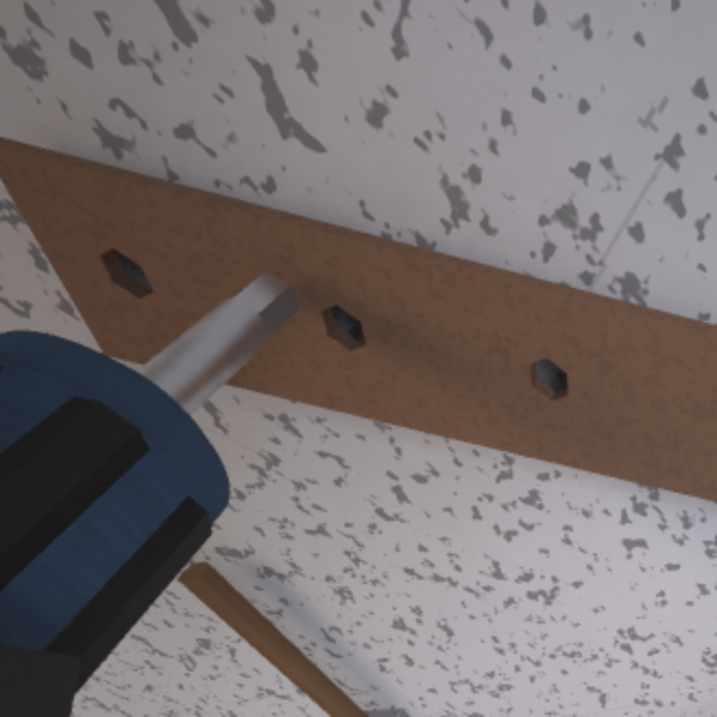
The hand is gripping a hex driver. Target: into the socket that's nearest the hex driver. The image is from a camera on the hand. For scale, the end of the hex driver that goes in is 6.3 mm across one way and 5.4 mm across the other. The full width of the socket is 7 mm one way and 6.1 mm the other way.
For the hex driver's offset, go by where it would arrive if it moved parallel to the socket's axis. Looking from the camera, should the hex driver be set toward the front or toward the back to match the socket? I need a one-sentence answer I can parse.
It should be set toward the front.
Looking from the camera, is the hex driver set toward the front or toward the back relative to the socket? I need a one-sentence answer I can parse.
It is set toward the back.
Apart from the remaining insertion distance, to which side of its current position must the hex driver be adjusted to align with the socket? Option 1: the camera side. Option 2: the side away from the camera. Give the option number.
1
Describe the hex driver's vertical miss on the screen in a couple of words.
Too far up
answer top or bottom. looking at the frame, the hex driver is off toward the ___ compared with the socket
top
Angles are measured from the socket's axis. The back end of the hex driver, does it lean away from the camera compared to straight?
No
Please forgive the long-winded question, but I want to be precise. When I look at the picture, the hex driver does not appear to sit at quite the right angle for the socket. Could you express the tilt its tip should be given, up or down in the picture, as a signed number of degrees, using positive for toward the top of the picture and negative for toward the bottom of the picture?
-2°
